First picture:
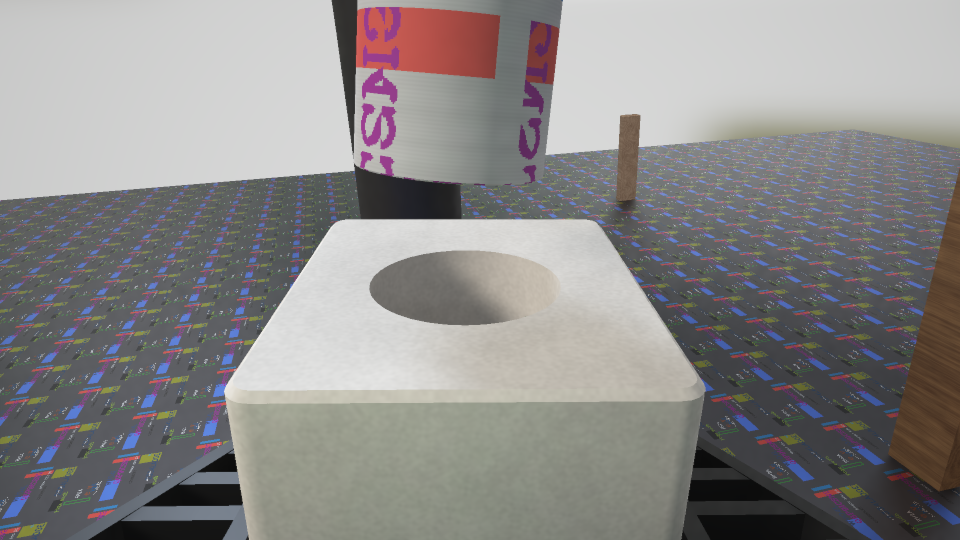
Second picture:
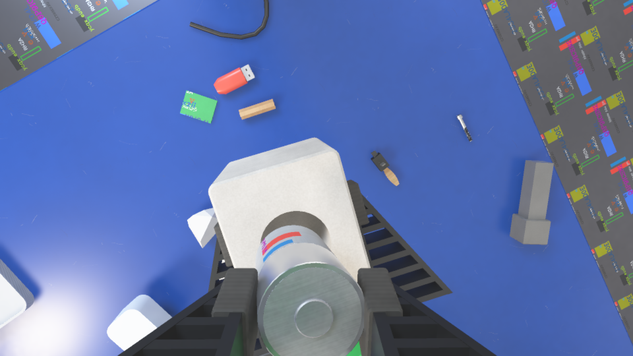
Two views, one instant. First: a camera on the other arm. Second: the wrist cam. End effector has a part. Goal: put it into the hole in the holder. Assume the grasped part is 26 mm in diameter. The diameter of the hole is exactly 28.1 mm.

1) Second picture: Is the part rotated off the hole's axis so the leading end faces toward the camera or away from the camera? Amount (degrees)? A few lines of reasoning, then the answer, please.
Leading end at [292, 261]
50 mm back along its center line: [313, 316]
If it were straight, that would be at [302, 338]
The difference has a component of 18.7 px toward the camera
At about 3.92 px/mm, that's 18.7 / 3.92 = 4.8 mm
Its rear end leans asin(4.8 / 50) = 6° that way, so its leading end points away from the camera
Final answer: away, 6°
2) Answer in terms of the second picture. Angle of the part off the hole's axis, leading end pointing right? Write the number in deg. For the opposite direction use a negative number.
-4
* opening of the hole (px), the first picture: [465, 282]
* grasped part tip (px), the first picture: [449, 170]
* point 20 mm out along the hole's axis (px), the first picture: [465, 146]
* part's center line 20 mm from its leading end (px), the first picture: [459, 15]
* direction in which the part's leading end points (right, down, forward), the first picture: [-0.08, 0.95, 0.29]
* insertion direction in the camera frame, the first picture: [-0.01, 0.93, 0.37]
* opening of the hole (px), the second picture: [296, 245]
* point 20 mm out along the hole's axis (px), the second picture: [299, 264]
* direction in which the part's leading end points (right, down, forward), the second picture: [-0.16, -0.06, 0.99]
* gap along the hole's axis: 16.6 mm
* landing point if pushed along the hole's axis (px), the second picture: [290, 245]
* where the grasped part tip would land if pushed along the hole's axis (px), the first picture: [450, 281]
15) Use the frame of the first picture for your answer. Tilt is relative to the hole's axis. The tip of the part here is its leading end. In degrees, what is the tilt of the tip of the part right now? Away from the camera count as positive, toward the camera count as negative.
-5°
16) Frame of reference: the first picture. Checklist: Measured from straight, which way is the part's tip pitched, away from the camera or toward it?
The tip is pitched 5° toward the camera.
